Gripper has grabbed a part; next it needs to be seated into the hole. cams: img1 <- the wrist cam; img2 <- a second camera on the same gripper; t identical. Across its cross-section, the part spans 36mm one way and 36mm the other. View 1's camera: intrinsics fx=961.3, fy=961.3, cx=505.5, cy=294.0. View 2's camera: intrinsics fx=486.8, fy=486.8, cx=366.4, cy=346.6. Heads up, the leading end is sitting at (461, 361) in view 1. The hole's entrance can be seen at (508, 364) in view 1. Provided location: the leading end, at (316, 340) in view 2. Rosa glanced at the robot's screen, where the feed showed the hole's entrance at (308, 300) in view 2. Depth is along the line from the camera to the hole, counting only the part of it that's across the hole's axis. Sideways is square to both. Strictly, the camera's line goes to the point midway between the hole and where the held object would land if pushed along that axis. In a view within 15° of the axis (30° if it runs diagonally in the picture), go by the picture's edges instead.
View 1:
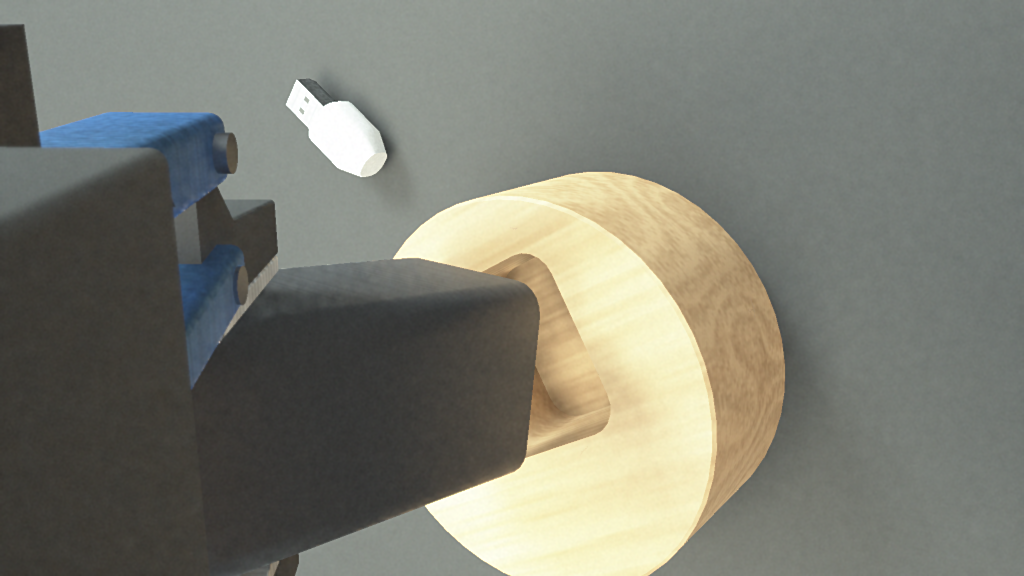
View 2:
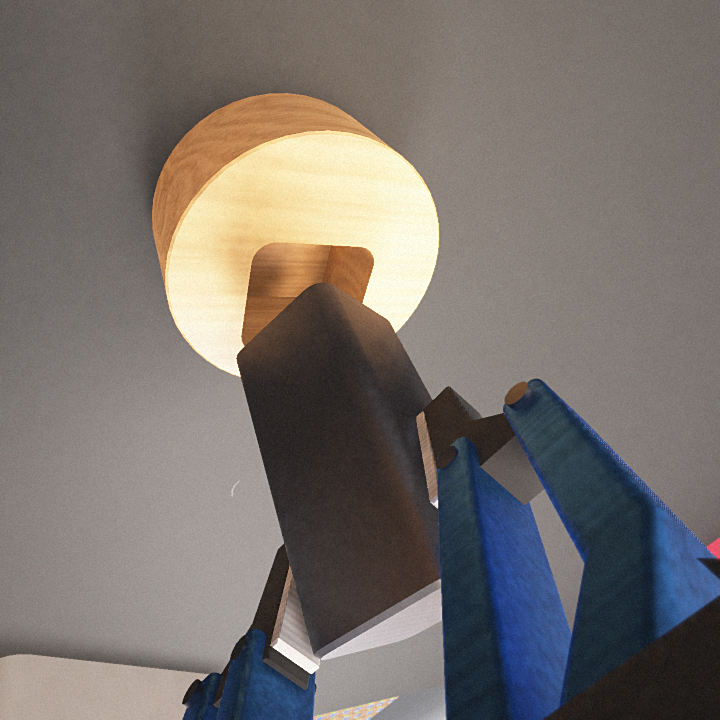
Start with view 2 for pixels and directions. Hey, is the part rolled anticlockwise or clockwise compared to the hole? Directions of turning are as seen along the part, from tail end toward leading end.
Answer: clockwise
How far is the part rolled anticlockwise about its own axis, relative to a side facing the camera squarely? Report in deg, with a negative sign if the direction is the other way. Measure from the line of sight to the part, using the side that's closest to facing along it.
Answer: 30
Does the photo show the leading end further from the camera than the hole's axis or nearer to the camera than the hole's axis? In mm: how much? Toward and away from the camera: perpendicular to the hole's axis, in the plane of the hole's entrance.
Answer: 3.0 mm further
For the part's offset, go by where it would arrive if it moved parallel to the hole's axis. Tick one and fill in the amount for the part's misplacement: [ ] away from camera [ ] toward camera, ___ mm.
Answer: Away from camera, 3.0 mm
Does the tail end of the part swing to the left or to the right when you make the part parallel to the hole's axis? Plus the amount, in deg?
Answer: 5° right
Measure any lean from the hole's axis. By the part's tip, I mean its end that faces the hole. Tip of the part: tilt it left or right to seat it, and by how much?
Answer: Left by 5°
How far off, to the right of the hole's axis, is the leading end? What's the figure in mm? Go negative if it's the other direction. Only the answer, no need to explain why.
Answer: -3.6
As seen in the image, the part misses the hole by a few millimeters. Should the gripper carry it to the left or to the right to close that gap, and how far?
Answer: To the right, 3.6 mm
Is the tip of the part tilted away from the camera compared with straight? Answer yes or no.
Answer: no
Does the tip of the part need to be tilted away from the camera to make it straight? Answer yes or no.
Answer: yes
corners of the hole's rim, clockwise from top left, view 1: (408, 310), (537, 242), (621, 425), (482, 472)
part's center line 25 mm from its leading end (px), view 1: (363, 383)
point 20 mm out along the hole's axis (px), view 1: (446, 395)
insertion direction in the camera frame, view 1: [0.57, -0.23, 0.79]
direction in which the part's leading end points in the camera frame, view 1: [0.63, -0.09, 0.77]
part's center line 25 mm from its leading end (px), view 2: (344, 409)
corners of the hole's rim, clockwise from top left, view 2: (254, 240), (379, 247), (349, 346), (238, 352)
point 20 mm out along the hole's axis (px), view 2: (331, 340)
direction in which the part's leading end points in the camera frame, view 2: [-0.35, -0.73, 0.59]
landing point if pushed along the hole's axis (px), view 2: (301, 313)
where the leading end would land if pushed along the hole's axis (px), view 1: (503, 341)
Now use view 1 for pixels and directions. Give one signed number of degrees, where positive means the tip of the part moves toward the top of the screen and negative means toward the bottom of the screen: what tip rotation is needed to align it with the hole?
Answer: 9
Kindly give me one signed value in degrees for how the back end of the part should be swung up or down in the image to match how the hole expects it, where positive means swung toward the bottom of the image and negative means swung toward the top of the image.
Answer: +9°
